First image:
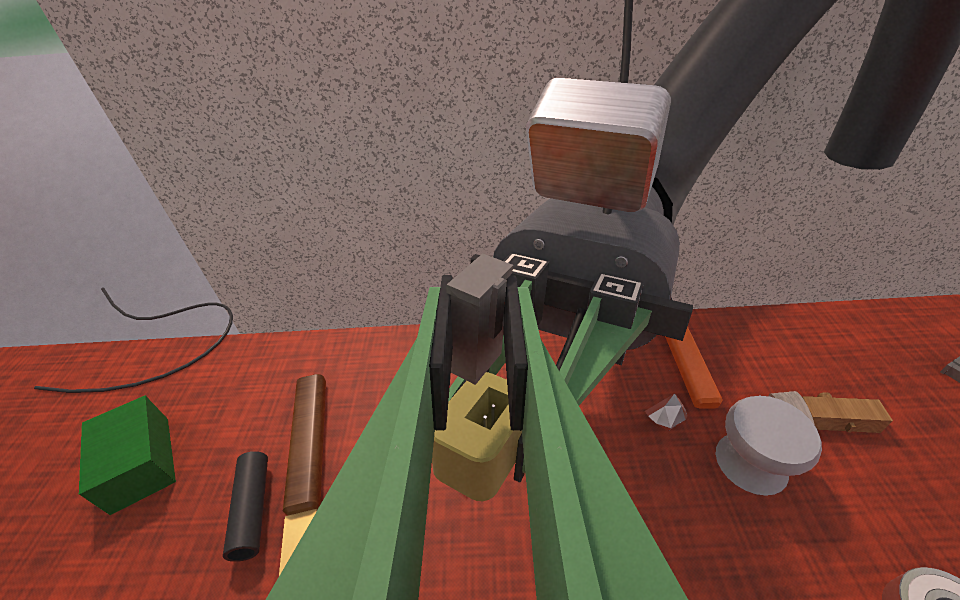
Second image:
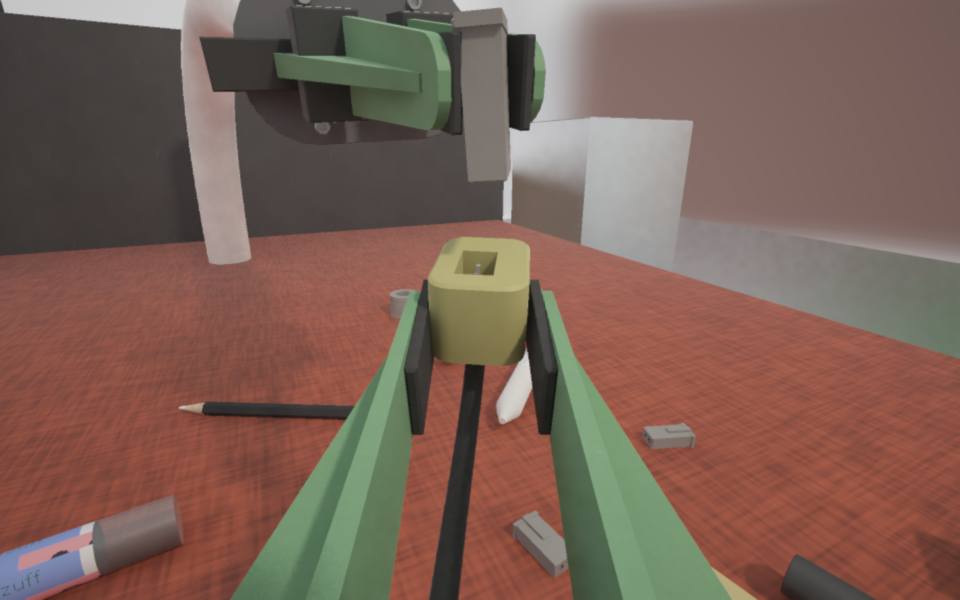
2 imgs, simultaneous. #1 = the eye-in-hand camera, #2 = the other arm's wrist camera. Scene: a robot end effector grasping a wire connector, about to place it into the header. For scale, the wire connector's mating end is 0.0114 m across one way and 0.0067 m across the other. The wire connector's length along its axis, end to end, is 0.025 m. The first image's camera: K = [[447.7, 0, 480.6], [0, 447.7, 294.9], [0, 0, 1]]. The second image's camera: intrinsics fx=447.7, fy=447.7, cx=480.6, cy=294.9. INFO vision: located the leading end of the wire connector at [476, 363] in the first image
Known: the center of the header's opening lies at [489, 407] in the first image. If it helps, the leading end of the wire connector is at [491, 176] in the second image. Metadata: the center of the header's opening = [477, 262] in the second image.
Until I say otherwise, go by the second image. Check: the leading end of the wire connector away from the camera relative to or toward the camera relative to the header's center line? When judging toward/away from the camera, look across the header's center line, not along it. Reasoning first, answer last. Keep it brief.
The second image: tip at [491, 176], header at [477, 262]
The first image: tip at [476, 363], header at [489, 407]
Let g be the gap along the axis, d the offset away from the second image's camera, and s the offset to the right in the second image
s ≈ 2.4 mm
In the second image it looks 15.6 mm out along the axis: 0.93 g + 0.38 d - 0.01 s = 15.6
In the first image it looks 9.7 mm out along the axis: 0.66 g - 0.68 d + 0.31 s = 9.7
Solving: g = 15.9 mm, d = 2.2 mm
So: away
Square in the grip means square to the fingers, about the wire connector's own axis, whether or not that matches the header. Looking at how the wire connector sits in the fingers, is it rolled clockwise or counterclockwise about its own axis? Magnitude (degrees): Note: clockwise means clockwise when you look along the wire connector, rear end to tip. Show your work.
Across its tip, its midline runs from [472, 177] to [509, 175]
Square in the fingers, that would run from [474, 179] to [507, 174]
So it's rolled about 32° clockwise
So: clockwise, 32 deg
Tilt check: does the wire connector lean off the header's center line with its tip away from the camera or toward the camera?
toward
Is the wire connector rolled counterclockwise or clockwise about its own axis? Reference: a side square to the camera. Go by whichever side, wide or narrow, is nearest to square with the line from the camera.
clockwise
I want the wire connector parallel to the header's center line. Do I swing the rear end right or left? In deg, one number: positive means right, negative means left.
+4
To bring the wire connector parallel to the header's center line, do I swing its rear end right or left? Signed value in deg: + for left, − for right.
-4
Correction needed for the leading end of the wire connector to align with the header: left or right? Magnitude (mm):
left, 2.4 mm
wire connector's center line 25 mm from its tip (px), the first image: [481, 274]
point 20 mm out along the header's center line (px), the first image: [490, 346]
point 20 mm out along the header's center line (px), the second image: [477, 155]
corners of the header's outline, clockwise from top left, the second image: [462, 250], [498, 252], [493, 275], [453, 273]
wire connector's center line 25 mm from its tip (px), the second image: [482, 16]
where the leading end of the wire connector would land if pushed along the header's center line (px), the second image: [489, 257]
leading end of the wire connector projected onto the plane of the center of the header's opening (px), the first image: [476, 410]
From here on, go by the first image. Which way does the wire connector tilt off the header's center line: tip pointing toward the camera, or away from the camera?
away
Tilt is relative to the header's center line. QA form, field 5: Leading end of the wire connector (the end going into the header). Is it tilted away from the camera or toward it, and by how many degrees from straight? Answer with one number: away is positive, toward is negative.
4°
